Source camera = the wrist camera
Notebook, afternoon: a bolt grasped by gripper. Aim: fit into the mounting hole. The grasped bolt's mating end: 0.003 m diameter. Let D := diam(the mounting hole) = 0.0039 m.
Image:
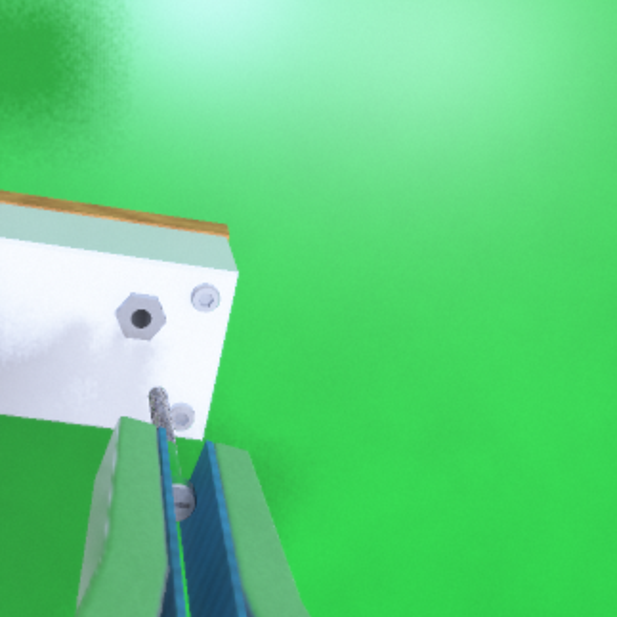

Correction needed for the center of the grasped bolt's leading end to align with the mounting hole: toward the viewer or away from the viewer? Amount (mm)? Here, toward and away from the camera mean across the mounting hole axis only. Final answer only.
3.6 mm away
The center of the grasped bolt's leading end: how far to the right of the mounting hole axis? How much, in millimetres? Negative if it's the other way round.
1.7
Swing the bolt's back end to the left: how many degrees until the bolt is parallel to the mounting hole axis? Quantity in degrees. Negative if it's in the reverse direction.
1.7
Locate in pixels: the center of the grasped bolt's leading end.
(157,394)
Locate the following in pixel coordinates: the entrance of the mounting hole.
(141,318)
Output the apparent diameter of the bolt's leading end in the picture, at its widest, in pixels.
20
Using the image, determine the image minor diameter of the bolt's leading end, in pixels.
17
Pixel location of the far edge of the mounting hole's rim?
(141,328)
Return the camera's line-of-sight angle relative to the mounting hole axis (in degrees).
25.3
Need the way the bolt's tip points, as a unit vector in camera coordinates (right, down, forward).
[-0.08, -0.31, 0.95]
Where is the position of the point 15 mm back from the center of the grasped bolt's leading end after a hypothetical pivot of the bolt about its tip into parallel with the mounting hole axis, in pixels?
(163,450)
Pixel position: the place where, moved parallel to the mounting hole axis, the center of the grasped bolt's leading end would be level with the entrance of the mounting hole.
(148,300)
